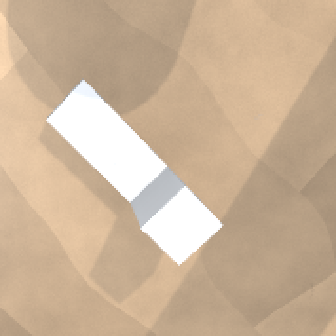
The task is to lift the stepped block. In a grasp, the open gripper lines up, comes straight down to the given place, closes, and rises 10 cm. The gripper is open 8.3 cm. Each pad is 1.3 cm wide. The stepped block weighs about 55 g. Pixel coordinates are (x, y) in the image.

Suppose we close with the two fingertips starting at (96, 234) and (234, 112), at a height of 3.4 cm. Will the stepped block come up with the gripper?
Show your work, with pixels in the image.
Way in: clear.
The fingers overlap it by 2.7 cm from their tips.
Width at the pads: 2.5 cm
Once gripped, the pads press on it head-on.
Weight: about 55 g
Center of mass: (146, 183), 0.4 cm horizontally from the middle of where it's gripped
The pads can hold that.
Answer: Yes
